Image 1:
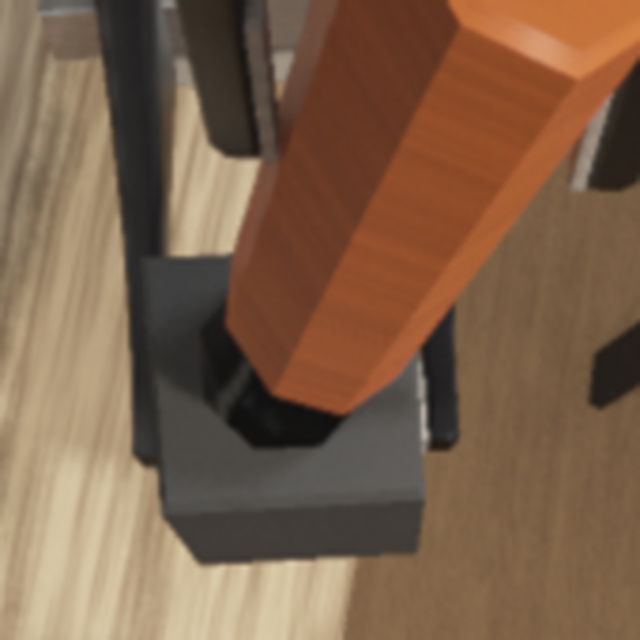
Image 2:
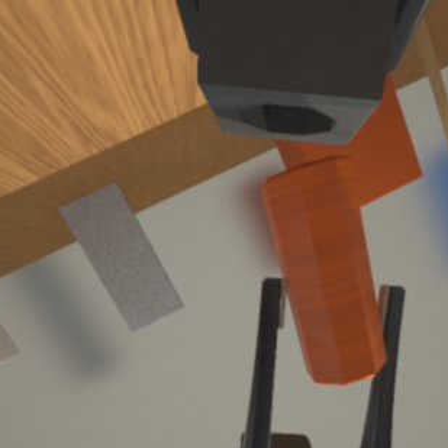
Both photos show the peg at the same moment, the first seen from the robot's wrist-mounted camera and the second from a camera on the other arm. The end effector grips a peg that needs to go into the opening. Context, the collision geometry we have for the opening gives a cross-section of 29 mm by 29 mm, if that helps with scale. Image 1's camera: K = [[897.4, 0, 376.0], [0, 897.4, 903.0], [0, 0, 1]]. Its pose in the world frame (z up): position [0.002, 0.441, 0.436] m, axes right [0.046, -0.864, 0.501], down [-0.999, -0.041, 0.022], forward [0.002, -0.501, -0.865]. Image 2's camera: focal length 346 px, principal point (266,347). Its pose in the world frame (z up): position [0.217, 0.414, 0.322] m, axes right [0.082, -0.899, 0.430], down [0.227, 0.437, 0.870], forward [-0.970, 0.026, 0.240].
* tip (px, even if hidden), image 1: (315,318)
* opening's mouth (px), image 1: (283,362)
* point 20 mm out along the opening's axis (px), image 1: (268,297)
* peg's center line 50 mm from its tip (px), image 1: (442,71)
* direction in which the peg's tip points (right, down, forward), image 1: [-0.34, -0.07, 0.94]
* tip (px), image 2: (302,170)
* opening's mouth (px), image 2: (286,121)
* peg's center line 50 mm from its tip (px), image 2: (334,315)
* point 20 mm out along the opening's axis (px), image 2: (280,191)
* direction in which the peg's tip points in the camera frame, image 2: [-0.26, -0.92, -0.30]
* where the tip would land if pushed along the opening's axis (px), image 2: (308,123)
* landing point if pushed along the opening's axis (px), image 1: (321,359)
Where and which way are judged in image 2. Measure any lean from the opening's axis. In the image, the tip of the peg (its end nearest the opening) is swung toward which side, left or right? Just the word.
left
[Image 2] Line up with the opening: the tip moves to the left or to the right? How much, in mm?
left, 6.7 mm
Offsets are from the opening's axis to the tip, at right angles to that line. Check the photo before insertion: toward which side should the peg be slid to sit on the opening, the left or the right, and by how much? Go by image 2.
The left, 6.7 mm
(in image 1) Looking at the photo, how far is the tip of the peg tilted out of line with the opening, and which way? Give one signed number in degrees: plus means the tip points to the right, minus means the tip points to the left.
-20°
